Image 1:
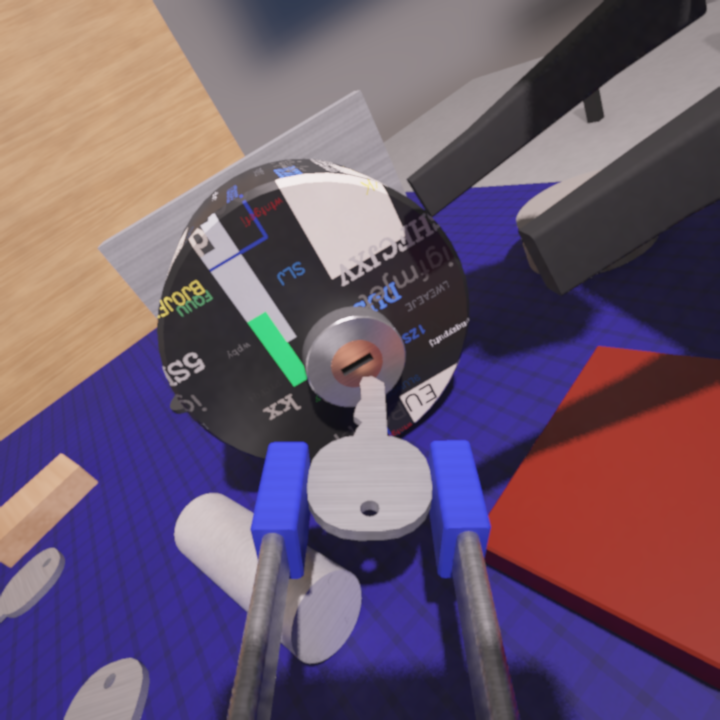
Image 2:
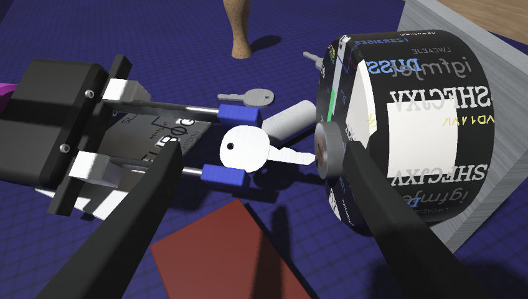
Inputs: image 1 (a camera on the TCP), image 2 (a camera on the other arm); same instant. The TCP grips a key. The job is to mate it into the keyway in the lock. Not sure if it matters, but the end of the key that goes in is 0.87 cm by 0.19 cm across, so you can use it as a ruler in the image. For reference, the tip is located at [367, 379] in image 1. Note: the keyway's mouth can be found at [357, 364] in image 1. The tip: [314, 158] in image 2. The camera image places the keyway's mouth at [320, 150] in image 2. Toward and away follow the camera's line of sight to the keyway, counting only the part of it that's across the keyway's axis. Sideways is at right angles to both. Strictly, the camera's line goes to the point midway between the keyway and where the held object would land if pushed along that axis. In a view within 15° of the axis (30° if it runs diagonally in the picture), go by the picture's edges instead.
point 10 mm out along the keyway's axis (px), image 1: [366, 381]
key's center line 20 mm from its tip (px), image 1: [368, 428]
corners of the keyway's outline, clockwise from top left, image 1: [340, 369], [369, 351], [374, 359], [344, 376]
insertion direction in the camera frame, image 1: [-0.24, -0.45, 0.86]
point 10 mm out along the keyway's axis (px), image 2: [300, 152]
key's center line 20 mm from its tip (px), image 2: [276, 153]
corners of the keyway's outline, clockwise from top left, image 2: [318, 142], [322, 155], [321, 159], [317, 146]
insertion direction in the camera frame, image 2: [1.00, -0.07, 0.01]
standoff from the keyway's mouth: 2.2 mm
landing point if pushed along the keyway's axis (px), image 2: [319, 158]
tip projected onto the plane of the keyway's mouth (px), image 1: [365, 375]
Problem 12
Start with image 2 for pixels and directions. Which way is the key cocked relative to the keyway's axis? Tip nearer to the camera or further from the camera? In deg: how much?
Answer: 11° nearer
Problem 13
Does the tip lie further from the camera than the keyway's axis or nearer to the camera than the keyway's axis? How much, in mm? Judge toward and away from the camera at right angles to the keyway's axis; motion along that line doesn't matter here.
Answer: 3.1 mm further
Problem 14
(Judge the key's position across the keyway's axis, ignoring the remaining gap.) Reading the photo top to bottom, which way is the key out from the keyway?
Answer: Toward the bottom
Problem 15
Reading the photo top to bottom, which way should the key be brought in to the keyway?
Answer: Toward the top
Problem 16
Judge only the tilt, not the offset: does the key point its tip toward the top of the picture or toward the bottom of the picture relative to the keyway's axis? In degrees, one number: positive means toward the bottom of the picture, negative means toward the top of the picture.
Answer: 11
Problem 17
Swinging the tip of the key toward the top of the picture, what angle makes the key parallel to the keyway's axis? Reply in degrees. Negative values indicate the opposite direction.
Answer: 11
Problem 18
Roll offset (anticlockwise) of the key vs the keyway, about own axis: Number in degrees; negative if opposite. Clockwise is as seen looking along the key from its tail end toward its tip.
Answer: -25
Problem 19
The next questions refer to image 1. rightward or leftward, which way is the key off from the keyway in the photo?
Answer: rightward
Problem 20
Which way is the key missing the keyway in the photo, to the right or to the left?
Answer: It's missing it to the right.
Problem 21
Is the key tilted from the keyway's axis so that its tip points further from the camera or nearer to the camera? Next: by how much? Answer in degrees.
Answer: 1° nearer
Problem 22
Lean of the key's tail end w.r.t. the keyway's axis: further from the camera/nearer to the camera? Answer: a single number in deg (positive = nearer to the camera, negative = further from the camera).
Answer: -1
